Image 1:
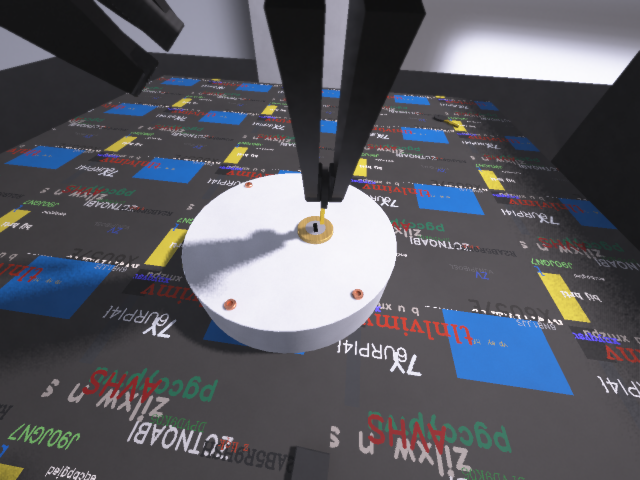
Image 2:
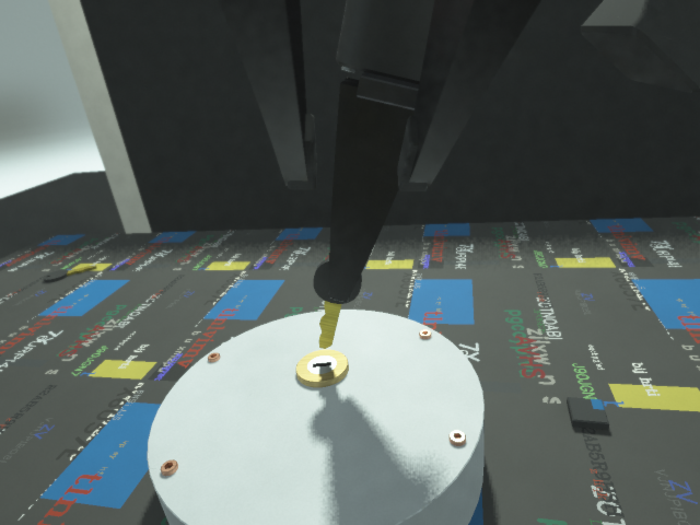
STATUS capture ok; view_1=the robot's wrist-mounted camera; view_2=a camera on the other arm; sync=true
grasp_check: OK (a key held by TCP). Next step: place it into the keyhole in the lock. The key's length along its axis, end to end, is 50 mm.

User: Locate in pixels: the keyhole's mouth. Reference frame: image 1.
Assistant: (315,227)

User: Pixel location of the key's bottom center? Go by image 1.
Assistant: (321,220)

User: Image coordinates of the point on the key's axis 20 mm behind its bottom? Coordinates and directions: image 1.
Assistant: (322,205)

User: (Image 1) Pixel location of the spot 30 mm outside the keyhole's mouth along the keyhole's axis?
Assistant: (316,194)

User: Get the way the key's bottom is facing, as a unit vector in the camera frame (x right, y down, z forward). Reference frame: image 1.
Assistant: [-0.03, 0.41, 0.91]

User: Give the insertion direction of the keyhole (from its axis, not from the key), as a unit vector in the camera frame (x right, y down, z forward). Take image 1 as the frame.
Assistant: [-0.03, 0.68, 0.74]

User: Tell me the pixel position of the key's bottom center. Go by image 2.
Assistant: (322,346)

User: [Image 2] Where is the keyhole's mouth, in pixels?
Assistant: (321,364)

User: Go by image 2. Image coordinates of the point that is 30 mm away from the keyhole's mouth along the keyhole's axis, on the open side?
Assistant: (313,313)

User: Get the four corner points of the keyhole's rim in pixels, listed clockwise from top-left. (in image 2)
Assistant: (312,363), (331,361), (331,365), (312,367)

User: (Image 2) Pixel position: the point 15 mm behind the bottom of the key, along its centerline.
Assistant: (328,322)

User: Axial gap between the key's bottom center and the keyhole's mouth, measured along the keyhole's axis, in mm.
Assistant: 7.8 mm

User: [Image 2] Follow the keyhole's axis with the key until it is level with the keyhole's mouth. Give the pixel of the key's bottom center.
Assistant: (324,359)

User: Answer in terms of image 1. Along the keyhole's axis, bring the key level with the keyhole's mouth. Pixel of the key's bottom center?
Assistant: (321,228)

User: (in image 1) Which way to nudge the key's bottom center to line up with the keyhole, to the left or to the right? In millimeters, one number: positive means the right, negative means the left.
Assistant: -4.2

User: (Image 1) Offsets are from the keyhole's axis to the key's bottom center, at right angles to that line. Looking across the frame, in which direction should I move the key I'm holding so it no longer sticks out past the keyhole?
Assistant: To the left.

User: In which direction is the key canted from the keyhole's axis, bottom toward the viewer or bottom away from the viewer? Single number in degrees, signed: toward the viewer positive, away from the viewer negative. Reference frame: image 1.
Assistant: -19
